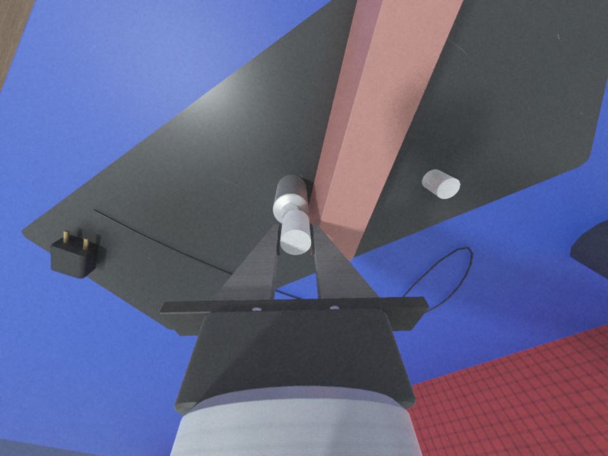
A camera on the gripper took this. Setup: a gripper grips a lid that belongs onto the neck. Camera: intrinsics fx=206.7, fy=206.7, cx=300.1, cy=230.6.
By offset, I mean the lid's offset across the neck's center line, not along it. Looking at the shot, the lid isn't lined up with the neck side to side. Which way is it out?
Right
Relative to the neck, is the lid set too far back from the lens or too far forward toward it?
Too far forward toward the lens, 1.8 mm.
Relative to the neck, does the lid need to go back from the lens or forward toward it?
Back from the lens, 1.8 mm.
